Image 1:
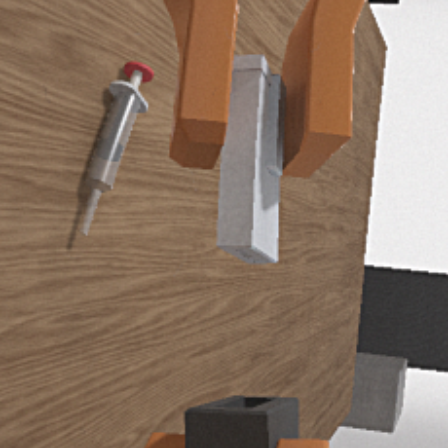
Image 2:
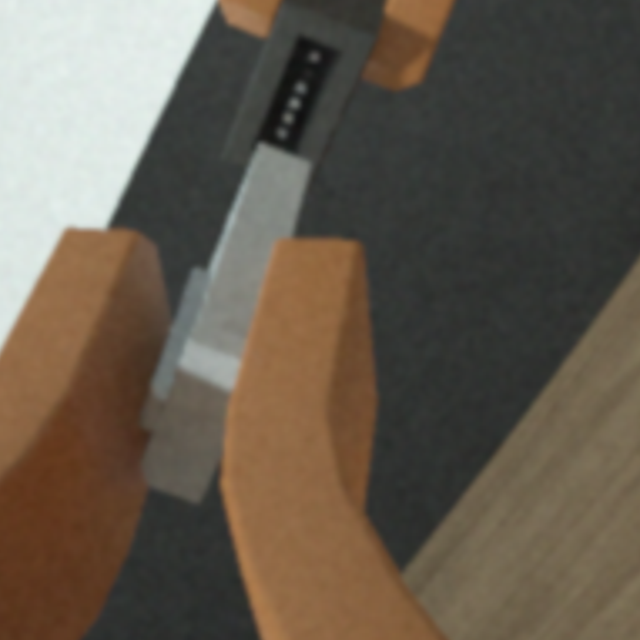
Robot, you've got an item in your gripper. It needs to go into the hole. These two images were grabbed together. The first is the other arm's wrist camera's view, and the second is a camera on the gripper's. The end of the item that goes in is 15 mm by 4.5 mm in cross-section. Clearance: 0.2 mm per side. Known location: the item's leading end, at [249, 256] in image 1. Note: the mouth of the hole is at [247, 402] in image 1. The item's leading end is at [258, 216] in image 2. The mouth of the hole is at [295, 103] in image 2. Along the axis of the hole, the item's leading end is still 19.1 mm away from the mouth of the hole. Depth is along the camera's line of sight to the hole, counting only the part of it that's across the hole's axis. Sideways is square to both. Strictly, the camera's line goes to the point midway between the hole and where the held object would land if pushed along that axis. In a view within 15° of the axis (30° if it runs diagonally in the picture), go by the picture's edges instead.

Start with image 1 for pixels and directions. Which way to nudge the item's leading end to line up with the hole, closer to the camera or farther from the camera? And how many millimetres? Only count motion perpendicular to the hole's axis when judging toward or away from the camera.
Closer, 0.1 mm
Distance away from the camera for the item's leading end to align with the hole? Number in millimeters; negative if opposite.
-0.1
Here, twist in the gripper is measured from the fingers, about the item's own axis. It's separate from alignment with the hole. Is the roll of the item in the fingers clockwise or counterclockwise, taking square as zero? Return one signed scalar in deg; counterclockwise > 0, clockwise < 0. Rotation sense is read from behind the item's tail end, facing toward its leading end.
-24
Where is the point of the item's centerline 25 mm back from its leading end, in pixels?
[257, 80]
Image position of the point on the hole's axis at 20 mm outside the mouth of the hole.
[249, 249]
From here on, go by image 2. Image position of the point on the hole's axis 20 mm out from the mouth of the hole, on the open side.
[257, 221]
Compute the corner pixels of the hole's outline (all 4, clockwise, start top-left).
[298, 33], [343, 51], [292, 168], [250, 151]
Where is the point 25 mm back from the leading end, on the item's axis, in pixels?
[193, 429]
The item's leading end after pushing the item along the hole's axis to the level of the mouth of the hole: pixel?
[294, 104]
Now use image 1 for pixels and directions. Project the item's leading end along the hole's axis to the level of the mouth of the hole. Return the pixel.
[247, 402]
